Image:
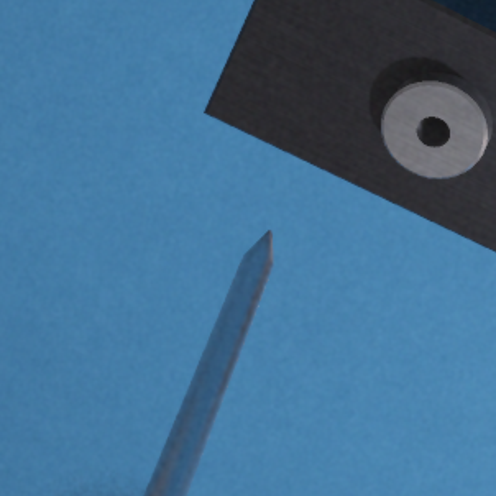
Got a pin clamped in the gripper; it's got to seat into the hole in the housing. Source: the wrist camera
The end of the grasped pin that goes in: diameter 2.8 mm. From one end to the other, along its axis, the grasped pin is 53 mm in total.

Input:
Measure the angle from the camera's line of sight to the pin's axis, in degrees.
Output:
43
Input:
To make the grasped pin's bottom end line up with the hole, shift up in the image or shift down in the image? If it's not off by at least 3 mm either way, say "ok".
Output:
ok
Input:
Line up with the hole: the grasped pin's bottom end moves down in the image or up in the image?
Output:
Down
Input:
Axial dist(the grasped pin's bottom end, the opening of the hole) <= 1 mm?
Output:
No
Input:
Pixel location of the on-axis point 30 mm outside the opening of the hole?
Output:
(352, 268)
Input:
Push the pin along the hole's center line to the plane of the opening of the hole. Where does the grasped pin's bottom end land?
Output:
(359, 115)
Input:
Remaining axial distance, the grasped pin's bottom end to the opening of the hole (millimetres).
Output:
27 mm
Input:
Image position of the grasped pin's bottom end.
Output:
(269, 231)
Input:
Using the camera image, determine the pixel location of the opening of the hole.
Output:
(433, 132)
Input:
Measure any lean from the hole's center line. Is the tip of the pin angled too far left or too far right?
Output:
Too far left
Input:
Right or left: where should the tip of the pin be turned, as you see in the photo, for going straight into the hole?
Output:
right
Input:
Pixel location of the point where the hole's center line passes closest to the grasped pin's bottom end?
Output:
(362, 251)
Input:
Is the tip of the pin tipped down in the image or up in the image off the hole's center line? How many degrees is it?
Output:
11° up
